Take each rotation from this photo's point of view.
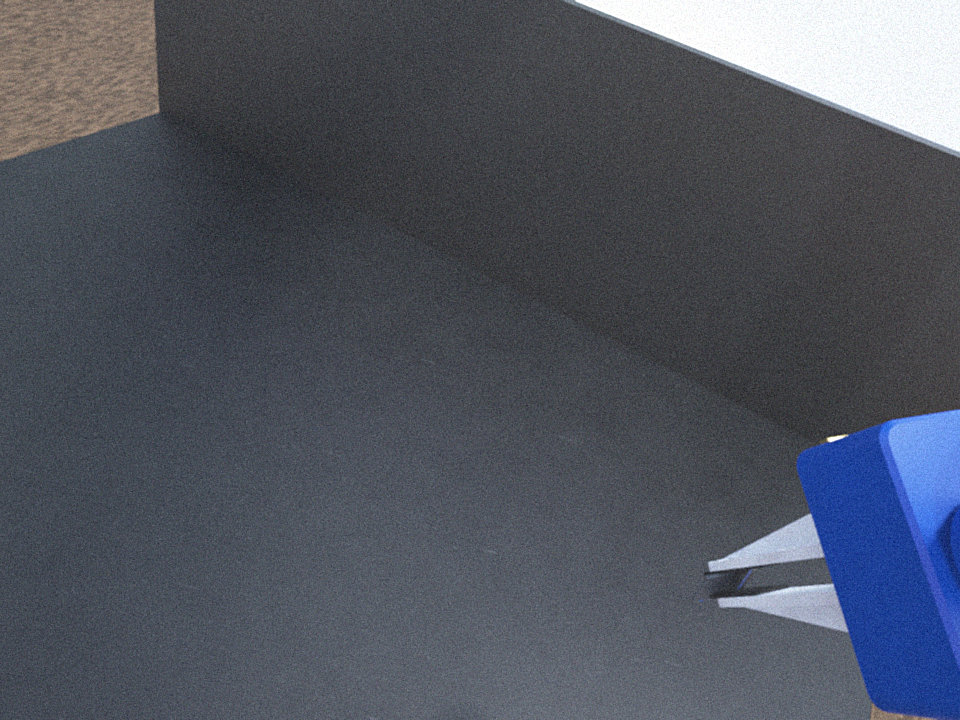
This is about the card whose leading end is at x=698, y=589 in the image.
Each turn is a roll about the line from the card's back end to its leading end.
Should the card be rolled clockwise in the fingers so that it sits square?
yes

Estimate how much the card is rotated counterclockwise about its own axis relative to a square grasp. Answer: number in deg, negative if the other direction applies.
28
